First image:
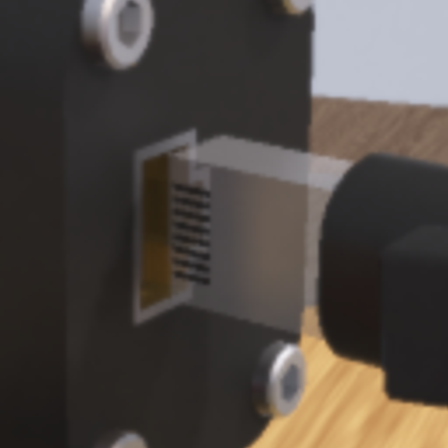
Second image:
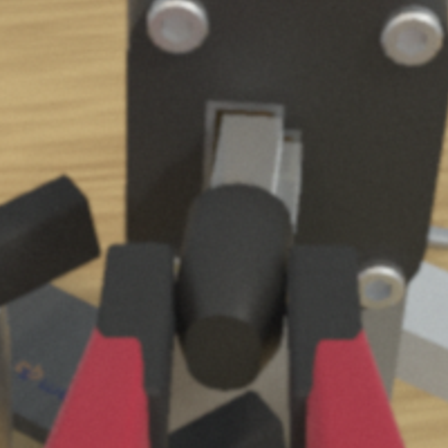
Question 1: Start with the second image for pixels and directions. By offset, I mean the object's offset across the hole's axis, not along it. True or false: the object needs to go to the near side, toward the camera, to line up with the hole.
False
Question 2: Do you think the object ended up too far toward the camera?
Yes
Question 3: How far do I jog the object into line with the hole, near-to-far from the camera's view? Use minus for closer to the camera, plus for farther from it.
+0.7 mm
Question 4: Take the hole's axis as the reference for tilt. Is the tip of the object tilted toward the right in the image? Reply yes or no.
yes
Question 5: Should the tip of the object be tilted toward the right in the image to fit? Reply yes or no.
no
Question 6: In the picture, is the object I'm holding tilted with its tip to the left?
No
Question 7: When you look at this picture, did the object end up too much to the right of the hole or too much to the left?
right
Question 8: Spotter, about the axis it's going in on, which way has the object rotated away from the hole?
Counterclockwise
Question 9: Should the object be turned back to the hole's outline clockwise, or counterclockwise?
clockwise
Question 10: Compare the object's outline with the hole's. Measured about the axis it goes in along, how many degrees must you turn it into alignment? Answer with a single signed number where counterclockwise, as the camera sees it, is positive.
-2.9 degrees
